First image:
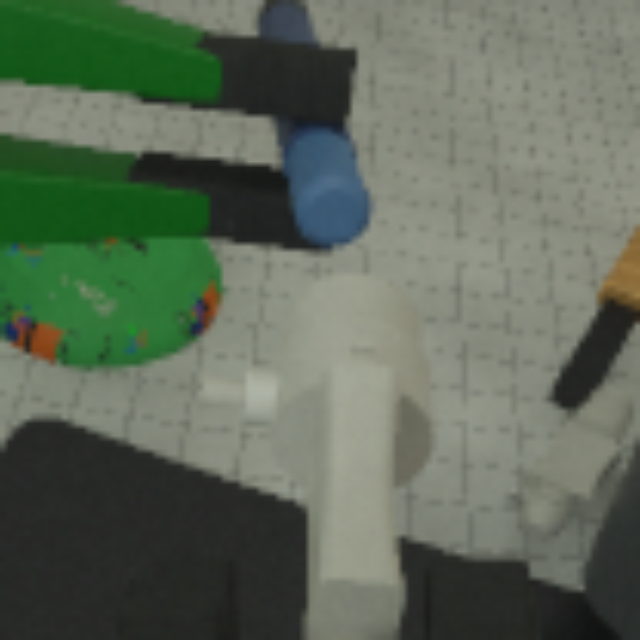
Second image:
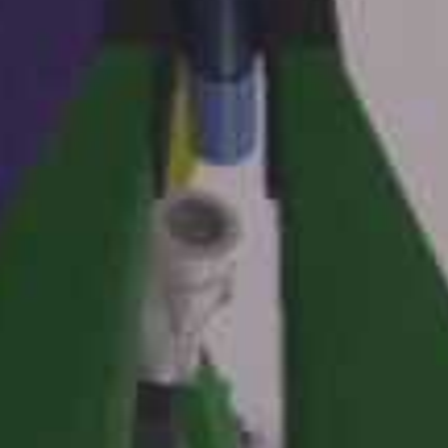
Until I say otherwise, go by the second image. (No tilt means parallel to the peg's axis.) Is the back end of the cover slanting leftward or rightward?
It slants leftward.

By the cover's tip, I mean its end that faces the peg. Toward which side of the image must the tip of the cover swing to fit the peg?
Left

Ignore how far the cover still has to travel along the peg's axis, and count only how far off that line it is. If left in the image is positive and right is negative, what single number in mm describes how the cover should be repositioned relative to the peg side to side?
-5.0 mm

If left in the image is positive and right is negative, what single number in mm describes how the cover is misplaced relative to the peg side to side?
+5.0 mm

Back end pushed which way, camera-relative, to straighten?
Away from the camera.

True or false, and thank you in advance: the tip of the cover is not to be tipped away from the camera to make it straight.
True
